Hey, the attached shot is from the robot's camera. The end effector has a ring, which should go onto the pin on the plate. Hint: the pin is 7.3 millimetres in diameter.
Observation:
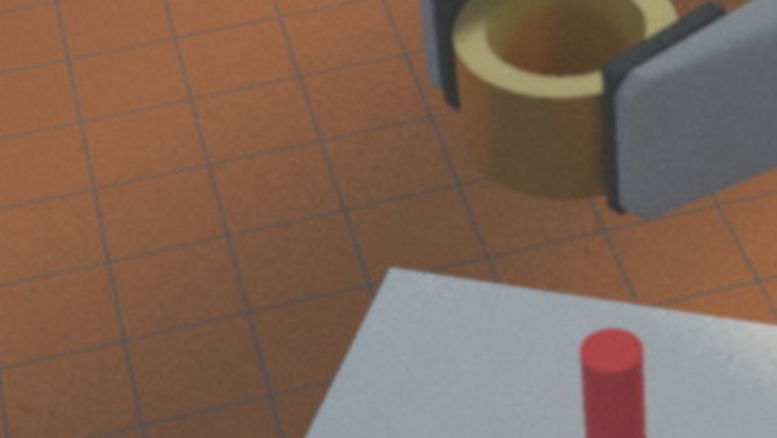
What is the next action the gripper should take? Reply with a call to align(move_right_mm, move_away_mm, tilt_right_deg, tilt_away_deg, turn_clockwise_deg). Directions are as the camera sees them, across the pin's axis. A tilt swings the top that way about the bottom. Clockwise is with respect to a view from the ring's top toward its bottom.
align(3.0, 2.7, 0, 0, 0)
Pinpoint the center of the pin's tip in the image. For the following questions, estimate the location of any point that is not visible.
(611, 349)
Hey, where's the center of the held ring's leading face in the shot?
(571, 132)
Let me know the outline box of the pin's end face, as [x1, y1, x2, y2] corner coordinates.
[579, 327, 643, 372]
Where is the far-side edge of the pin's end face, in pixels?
(610, 327)
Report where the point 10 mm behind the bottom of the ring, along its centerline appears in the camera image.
(567, 52)
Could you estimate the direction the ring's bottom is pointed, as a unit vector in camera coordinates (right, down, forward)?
[0.04, 0.73, 0.69]
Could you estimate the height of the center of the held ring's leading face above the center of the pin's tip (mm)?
33.6 mm
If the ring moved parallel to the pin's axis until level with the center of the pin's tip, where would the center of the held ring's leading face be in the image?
(586, 367)
